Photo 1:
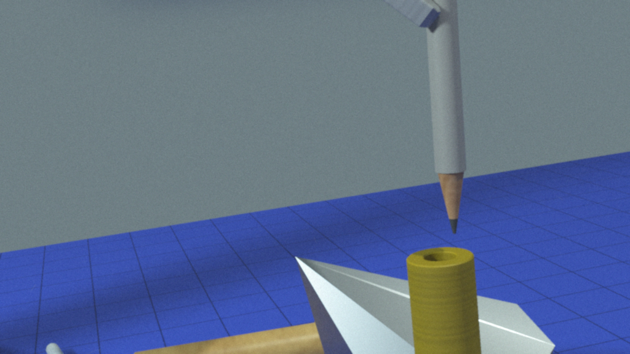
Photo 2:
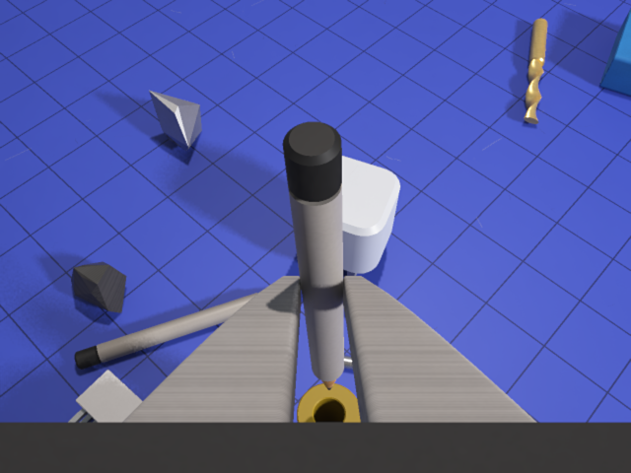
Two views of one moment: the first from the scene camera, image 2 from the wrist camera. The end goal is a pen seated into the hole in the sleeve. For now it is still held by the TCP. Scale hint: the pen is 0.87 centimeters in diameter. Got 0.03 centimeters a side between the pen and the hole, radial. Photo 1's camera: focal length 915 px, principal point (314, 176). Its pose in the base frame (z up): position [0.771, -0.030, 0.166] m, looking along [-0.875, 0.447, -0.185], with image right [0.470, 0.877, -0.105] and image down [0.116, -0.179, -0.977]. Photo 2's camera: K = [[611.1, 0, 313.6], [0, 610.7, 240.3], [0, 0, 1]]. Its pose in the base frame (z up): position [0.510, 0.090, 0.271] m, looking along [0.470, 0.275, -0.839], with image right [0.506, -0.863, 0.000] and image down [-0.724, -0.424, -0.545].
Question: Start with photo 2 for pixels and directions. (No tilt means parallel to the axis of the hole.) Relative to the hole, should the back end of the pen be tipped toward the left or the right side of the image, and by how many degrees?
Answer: Toward the right side, 2.6 degrees
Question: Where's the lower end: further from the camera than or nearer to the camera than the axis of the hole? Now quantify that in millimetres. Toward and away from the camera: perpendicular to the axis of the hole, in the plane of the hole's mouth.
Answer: Further, 5.1 mm
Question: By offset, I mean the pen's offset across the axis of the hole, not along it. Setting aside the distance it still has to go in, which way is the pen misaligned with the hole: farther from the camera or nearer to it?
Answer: Farther
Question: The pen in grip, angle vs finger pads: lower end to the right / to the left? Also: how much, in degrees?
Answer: Right, 2.6°
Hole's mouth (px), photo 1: (439, 256)
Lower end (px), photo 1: (454, 233)
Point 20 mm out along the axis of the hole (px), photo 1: (434, 188)
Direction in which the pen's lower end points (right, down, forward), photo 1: [0.08, 0.99, 0.15]
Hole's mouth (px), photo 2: (329, 413)
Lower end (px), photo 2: (329, 388)
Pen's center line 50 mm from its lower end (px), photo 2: (324, 312)
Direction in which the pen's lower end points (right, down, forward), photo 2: [0.05, 0.55, 0.84]
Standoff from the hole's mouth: 7.0 mm
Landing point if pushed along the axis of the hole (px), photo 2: (328, 396)
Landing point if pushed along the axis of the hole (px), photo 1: (456, 257)
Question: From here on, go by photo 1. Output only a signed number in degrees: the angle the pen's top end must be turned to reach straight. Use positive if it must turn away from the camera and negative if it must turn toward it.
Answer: -2.3
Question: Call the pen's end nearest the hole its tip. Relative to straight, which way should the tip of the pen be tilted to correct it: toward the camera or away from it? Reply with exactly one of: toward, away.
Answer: away
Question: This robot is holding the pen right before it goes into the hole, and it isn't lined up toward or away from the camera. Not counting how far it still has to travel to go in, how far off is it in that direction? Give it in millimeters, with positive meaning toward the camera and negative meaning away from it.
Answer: +2.1 mm
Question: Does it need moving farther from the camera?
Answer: Yes.
